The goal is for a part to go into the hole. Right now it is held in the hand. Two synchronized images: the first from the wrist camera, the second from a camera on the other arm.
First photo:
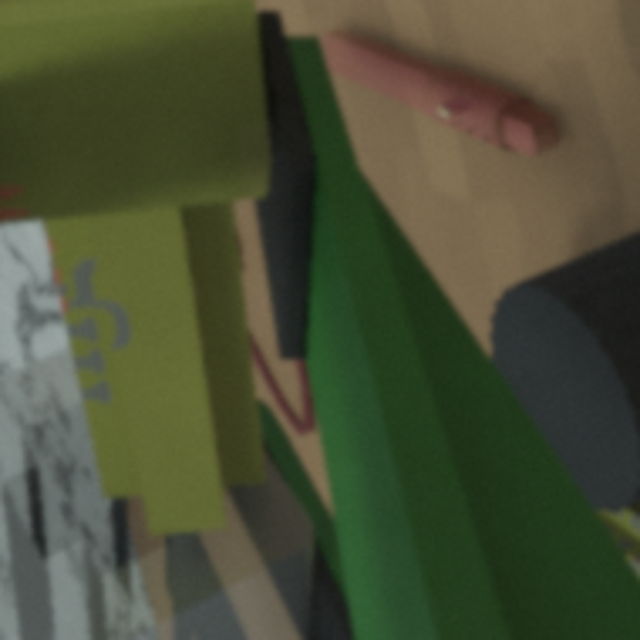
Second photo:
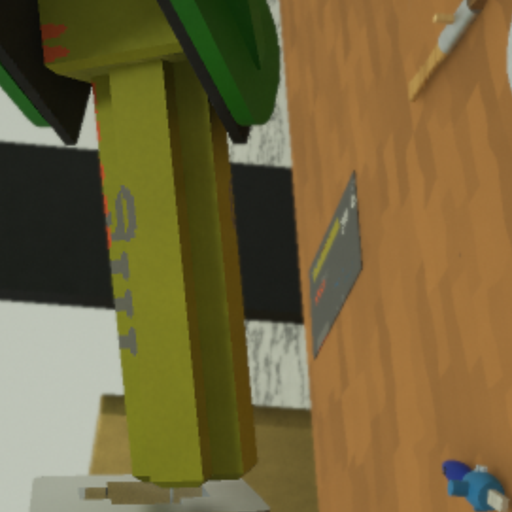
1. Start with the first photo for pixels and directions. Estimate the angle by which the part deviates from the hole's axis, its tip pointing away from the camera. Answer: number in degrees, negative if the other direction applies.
+3

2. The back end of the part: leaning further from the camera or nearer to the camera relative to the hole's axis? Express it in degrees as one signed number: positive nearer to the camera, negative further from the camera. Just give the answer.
+3

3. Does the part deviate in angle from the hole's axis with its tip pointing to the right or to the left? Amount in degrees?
right, 4°

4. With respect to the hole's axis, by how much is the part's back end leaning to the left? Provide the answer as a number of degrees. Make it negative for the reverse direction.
+4

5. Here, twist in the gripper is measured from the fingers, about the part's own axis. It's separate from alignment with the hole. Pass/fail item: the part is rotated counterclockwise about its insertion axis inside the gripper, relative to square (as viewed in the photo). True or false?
True

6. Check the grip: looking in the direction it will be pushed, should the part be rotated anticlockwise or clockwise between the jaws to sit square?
It should be rotated clockwise between the jaws.

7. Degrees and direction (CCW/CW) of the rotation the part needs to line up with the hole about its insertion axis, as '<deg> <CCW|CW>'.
25 CCW

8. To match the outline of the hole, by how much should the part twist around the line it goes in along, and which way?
Anticlockwise, 25°.
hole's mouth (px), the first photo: [103, 480]
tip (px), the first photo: [183, 461]
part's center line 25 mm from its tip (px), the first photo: [157, 307]
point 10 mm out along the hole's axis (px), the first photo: [99, 417]
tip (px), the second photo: [196, 477]
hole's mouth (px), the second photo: [142, 492]
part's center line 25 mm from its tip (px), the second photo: [177, 284]
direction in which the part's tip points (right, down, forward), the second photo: [0.10, 0.99, 0.09]
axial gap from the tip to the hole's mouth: 2 mm
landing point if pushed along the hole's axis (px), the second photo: [196, 495]
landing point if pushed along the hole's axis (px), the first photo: [183, 476]
